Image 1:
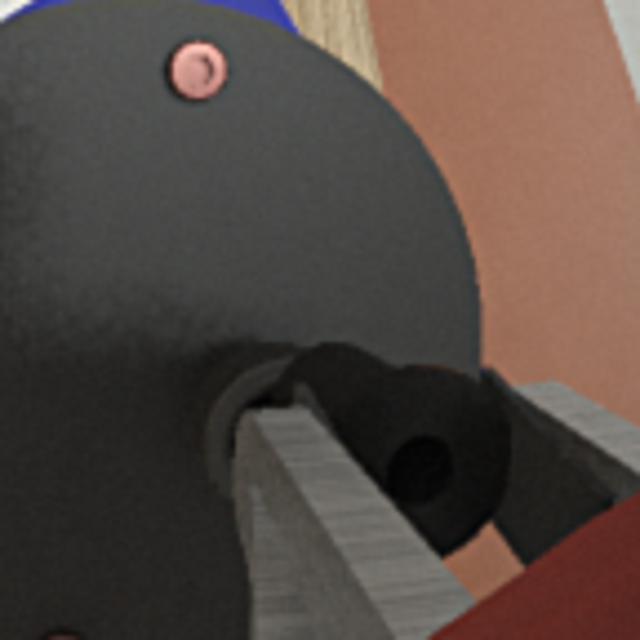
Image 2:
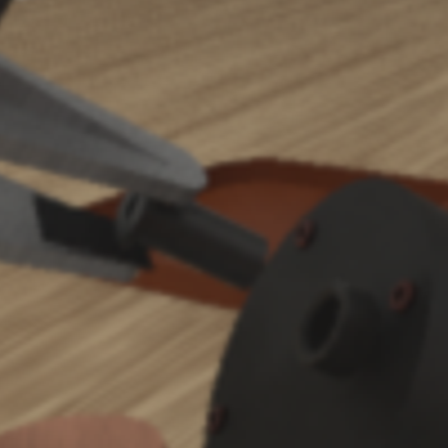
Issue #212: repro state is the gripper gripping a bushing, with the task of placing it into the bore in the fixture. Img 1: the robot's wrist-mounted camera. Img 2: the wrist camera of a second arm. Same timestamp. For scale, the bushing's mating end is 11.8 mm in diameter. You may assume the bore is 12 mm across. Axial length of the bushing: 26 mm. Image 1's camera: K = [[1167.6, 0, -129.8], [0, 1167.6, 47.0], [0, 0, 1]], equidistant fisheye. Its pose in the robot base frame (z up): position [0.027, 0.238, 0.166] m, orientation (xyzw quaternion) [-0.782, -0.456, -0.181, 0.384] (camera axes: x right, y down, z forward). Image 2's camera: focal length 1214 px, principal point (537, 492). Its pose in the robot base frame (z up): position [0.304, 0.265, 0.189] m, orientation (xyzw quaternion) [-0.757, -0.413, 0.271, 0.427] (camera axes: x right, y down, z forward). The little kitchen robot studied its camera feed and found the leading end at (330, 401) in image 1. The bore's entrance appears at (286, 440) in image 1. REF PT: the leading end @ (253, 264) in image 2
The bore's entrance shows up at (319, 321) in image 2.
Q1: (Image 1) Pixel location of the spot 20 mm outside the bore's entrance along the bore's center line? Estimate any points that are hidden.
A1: (339, 503)
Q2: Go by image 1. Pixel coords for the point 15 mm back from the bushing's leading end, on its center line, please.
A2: (378, 437)
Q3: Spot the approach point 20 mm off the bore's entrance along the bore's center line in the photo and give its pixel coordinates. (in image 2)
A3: (231, 283)
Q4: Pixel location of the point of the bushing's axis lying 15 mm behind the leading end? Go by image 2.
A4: (184, 230)
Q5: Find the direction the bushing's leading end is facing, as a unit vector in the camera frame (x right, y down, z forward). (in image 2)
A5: [0.75, 0.31, 0.58]
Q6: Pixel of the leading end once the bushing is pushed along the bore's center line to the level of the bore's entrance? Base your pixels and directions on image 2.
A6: (315, 292)
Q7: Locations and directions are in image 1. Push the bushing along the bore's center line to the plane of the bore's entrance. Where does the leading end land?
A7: (291, 365)
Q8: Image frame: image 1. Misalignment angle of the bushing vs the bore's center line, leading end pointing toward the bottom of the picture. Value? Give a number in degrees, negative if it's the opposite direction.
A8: 4
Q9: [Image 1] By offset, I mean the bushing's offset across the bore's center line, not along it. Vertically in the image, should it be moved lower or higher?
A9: Lower
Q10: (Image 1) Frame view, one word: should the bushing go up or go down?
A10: down
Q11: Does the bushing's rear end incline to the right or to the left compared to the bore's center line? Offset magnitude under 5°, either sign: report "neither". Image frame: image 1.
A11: neither
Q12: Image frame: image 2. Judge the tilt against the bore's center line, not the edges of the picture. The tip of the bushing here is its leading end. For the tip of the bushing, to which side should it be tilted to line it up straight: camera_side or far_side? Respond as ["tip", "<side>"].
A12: ["tip", "far_side"]
